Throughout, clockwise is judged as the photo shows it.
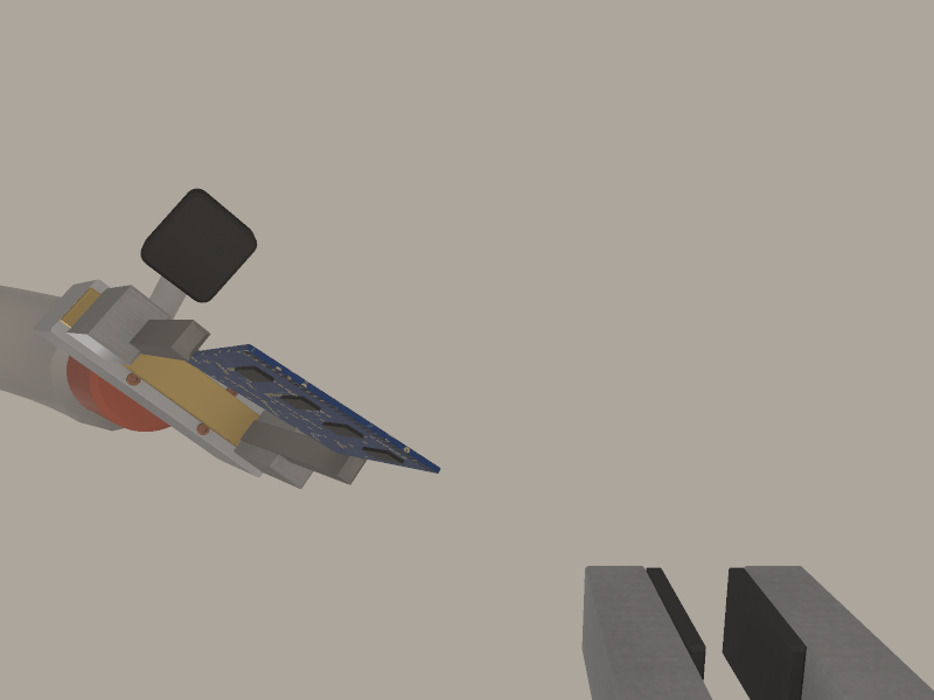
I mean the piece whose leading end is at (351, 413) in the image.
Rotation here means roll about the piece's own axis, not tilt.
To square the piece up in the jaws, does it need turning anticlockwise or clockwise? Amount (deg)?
5.3° clockwise

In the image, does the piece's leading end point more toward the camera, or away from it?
Toward
